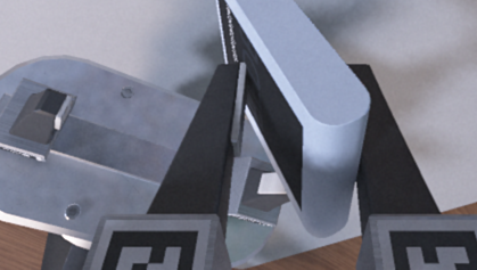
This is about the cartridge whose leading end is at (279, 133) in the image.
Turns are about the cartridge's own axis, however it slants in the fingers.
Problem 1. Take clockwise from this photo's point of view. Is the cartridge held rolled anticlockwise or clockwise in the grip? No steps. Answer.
Anticlockwise
